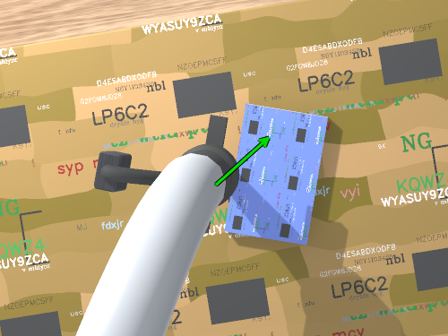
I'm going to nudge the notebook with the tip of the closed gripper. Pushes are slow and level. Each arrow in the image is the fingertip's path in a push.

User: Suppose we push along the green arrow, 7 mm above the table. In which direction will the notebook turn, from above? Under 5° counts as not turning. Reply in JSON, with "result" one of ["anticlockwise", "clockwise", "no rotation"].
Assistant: {"result": "clockwise"}
